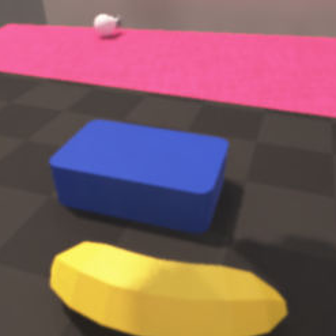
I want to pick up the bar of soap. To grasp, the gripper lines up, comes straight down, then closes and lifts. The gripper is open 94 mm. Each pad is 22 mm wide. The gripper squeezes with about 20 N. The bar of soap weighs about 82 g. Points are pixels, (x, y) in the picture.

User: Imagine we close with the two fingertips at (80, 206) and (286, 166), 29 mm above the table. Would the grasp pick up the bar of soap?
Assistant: No.
